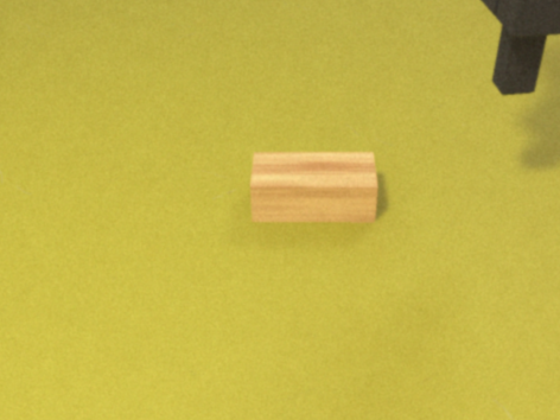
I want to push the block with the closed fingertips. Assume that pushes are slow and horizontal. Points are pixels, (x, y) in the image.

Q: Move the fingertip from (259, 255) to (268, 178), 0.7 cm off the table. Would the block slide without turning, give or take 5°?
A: No.
